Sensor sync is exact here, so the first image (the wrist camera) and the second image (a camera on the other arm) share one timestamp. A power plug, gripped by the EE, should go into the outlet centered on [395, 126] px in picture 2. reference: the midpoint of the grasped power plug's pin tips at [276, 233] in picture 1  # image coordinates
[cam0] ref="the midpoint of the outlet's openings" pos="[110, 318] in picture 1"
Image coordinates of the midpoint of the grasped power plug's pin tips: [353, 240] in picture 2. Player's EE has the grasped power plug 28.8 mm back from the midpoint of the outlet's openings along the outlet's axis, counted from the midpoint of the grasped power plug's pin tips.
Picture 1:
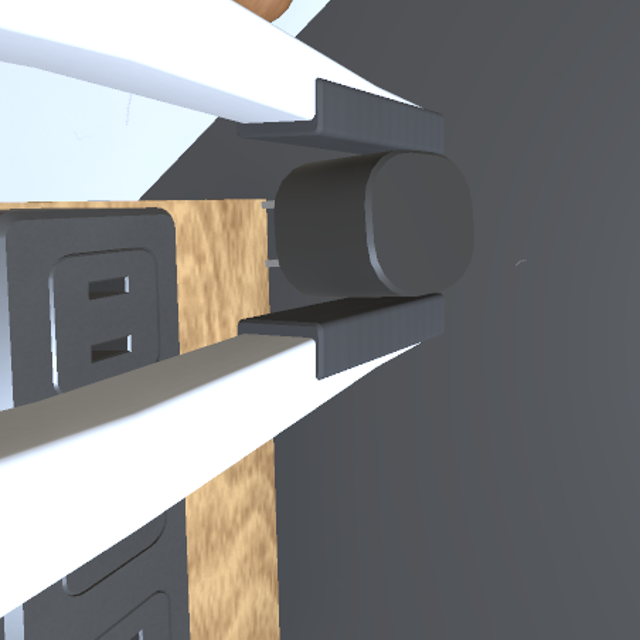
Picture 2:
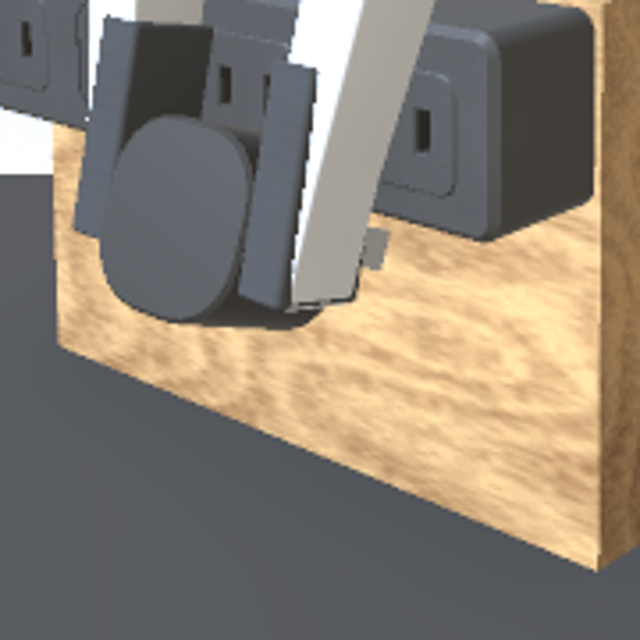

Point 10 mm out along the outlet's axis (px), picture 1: [157, 318]
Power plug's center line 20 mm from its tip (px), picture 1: [341, 228]
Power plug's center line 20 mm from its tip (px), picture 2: [274, 230]
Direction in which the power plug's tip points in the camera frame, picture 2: [0.58, 0.23, 0.78]
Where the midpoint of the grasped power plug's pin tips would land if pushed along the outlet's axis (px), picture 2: [467, 198]
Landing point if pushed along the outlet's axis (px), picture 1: [150, 234]

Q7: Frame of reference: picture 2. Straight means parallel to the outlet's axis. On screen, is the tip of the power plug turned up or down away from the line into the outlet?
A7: down

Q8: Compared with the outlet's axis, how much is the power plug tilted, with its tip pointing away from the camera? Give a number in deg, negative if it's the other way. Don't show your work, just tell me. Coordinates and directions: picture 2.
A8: 12

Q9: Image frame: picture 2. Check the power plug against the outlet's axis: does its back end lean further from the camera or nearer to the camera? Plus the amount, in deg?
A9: Nearer, 12°

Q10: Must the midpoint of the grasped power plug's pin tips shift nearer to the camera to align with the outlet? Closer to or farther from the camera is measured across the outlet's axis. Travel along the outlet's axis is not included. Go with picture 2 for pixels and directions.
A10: No

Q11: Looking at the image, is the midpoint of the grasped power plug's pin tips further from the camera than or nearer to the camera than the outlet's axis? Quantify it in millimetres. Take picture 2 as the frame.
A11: Nearer, 11 mm
